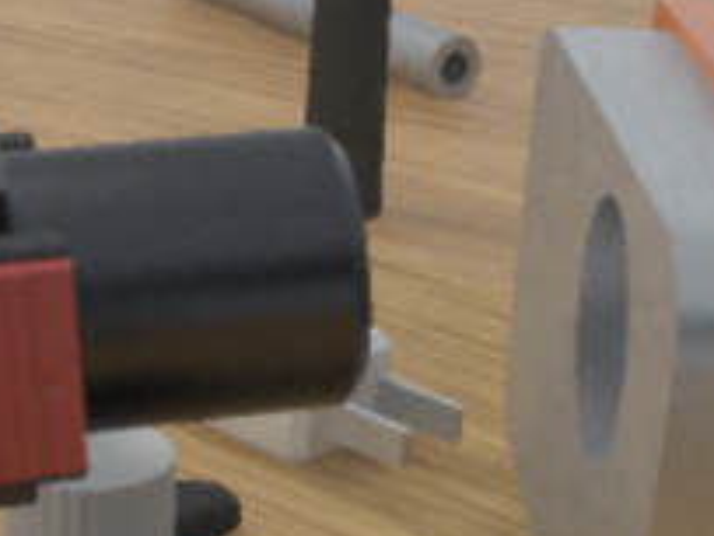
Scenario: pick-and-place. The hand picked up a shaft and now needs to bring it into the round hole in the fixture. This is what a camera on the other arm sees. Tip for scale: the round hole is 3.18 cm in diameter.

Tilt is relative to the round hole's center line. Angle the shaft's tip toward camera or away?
toward
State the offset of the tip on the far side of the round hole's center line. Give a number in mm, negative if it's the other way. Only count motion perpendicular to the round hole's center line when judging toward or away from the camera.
-4
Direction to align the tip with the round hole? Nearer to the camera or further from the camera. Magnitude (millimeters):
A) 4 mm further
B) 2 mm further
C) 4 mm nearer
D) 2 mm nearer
A
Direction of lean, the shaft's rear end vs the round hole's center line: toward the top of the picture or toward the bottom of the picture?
down
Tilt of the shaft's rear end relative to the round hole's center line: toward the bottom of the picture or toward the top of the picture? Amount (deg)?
down, 8°
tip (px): (343, 265)
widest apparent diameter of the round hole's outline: 274 px
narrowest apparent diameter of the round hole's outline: 52 px
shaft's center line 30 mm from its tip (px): (77, 291)
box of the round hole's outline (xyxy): [574, 194, 629, 468]
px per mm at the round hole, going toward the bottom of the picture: 8.6
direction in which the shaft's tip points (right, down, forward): [0.98, -0.11, 0.18]
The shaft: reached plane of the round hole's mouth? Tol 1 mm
no
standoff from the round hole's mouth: 30 mm
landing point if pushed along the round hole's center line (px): (609, 276)
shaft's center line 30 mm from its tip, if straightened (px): (76, 253)
